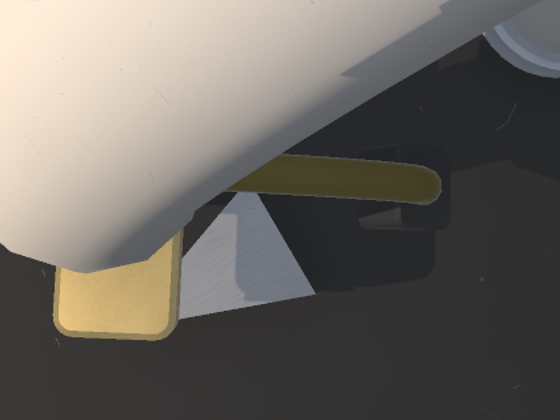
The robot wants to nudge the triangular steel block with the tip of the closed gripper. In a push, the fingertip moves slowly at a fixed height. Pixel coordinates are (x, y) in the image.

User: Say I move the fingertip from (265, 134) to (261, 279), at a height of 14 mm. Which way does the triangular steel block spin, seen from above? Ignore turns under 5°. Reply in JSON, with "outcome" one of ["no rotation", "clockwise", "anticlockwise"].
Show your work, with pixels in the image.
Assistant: In the image, it goes mostly down.
The center of mass is at (229, 267).
The push's line passes right of the center of mass.
Pushing down, right of the center of mass, turns it clockwise.
Answer: {"outcome": "clockwise"}
